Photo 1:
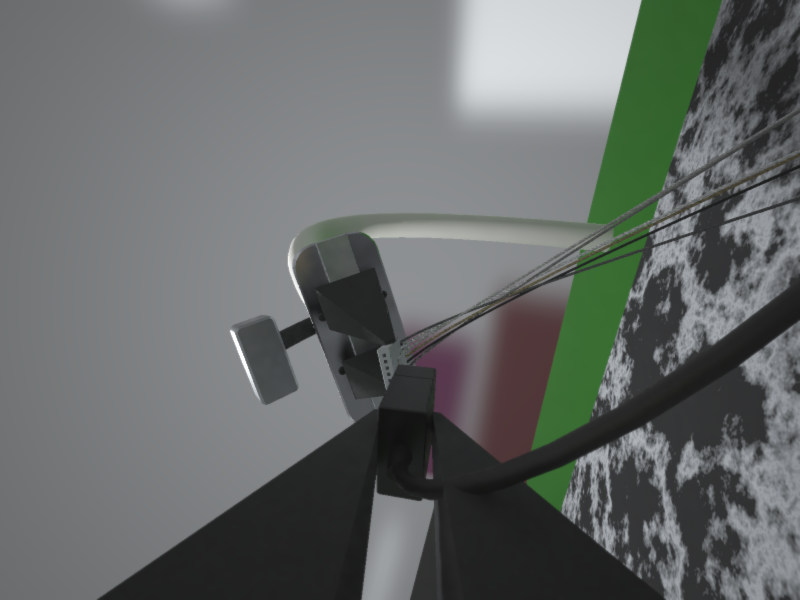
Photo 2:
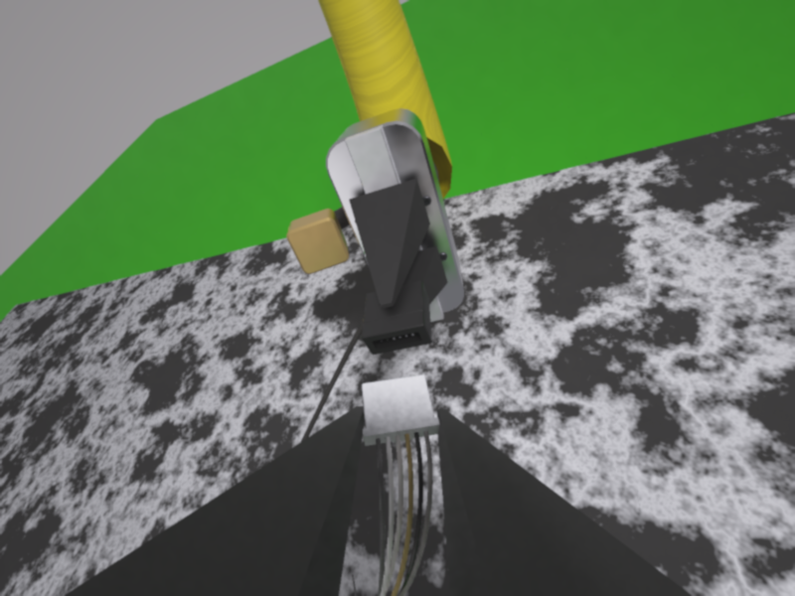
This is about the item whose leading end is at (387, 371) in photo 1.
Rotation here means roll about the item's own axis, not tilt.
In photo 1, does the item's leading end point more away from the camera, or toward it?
Toward
